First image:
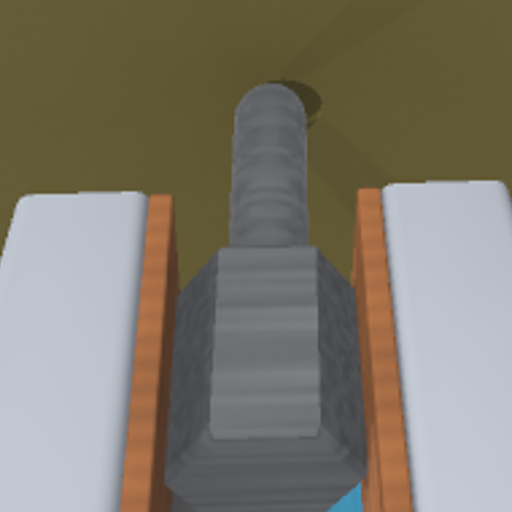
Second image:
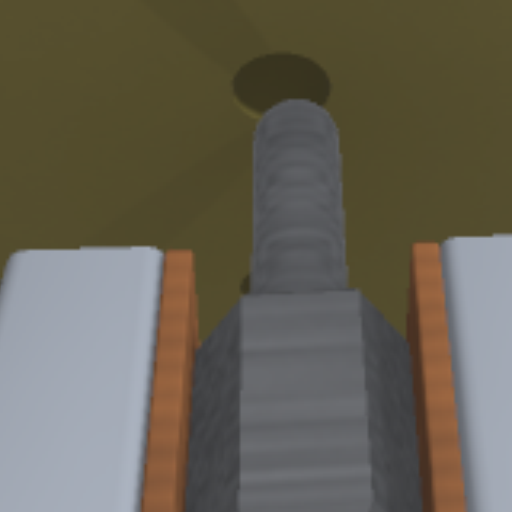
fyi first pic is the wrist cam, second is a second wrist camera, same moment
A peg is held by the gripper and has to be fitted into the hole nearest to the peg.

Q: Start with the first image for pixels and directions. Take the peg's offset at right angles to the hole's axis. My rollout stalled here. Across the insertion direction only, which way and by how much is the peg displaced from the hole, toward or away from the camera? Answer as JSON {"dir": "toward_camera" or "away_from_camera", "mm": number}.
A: {"dir": "toward_camera", "mm": 2}
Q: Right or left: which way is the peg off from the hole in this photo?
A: It's off to the left.
